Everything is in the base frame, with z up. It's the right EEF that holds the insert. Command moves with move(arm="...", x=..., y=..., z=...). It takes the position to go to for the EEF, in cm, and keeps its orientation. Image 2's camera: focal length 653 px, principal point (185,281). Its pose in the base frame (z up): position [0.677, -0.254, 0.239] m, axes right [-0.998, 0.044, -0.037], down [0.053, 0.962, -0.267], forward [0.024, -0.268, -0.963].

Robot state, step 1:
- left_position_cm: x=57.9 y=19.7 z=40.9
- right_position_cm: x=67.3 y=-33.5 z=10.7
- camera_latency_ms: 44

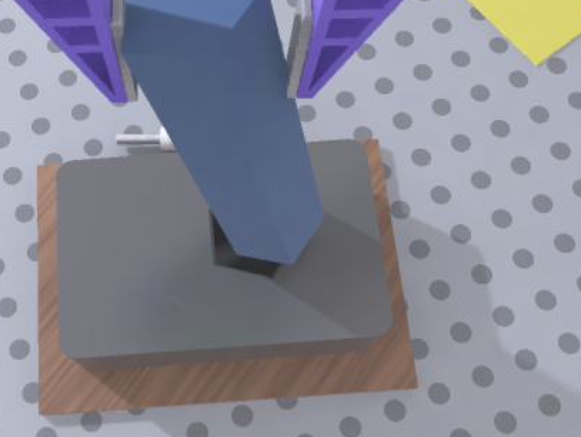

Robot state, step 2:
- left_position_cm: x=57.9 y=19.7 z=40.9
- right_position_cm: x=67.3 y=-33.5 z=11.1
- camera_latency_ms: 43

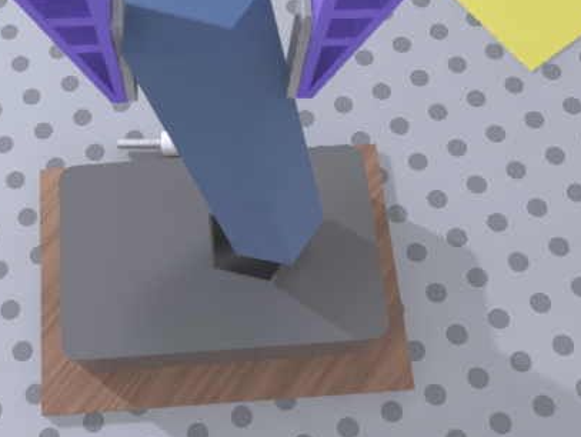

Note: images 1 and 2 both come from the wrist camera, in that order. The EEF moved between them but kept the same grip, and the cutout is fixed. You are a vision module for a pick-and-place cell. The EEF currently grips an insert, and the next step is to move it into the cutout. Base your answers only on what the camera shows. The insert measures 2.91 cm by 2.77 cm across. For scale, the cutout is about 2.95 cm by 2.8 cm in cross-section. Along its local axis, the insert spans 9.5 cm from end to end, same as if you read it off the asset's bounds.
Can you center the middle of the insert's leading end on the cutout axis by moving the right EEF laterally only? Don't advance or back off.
move(arm="right", x=68.0, y=-33.5, z=11.1)

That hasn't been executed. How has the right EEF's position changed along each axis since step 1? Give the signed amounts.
x=0.0 y=0.0 z=0.4

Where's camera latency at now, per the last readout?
43 ms
